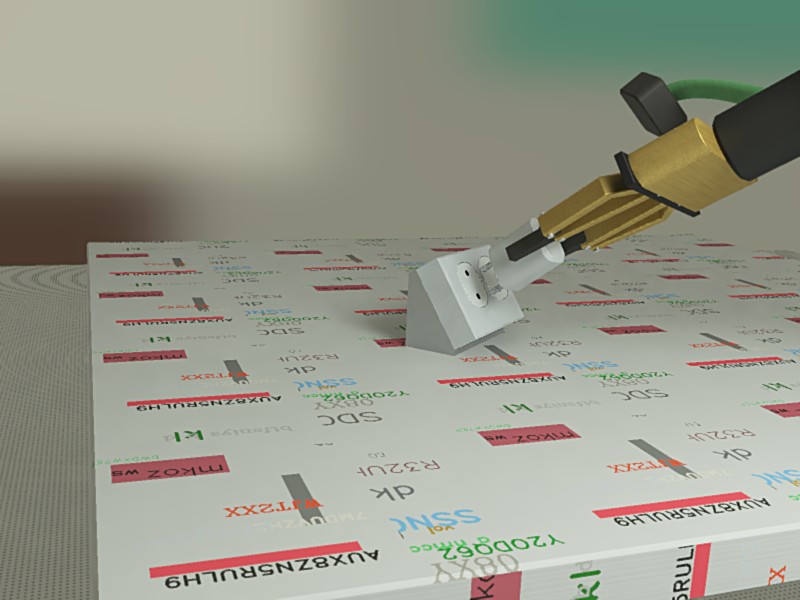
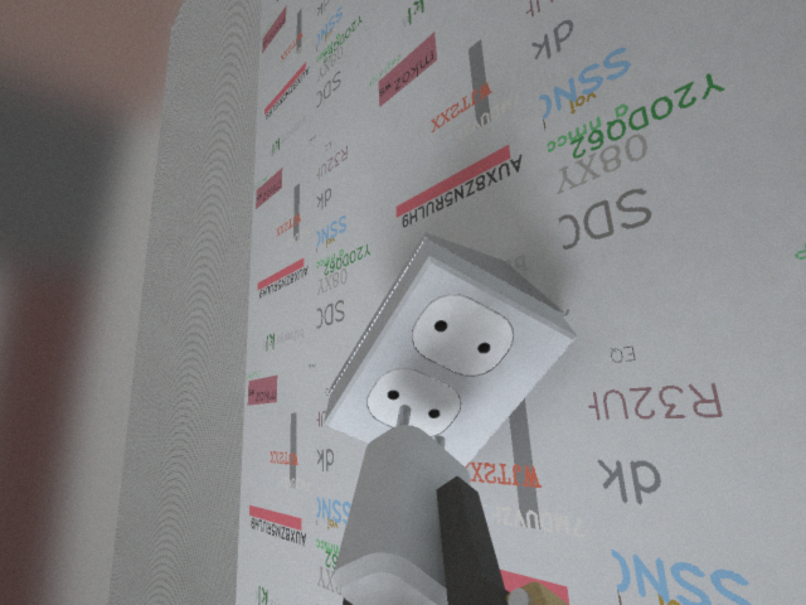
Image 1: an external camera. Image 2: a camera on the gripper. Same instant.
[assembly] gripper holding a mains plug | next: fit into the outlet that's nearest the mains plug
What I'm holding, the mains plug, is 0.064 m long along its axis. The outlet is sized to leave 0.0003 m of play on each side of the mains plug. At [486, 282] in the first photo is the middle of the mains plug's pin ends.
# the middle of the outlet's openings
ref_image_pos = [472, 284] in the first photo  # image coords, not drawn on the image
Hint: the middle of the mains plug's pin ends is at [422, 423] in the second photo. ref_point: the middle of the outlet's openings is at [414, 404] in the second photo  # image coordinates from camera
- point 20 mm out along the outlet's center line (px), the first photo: [494, 273]
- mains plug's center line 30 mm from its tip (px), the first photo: [515, 262]
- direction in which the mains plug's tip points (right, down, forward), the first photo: [-0.63, 0.46, 0.62]
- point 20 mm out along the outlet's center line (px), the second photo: [416, 440]
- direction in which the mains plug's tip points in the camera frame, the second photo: [0.14, -0.47, 0.87]
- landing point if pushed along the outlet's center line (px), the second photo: [421, 405]
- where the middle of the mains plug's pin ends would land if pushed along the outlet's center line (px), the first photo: [474, 287]
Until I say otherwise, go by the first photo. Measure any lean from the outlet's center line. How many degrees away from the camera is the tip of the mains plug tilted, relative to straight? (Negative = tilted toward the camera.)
6.4°
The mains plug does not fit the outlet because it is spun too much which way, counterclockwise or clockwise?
clockwise
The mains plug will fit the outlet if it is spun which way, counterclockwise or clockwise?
counterclockwise
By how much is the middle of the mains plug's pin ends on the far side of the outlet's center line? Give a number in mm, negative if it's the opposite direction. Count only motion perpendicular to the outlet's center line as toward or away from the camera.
0.8
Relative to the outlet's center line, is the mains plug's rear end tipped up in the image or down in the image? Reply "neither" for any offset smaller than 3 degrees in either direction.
up
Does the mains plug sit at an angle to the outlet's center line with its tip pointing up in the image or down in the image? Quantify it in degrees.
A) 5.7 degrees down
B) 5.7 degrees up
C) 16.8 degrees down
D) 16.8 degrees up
A
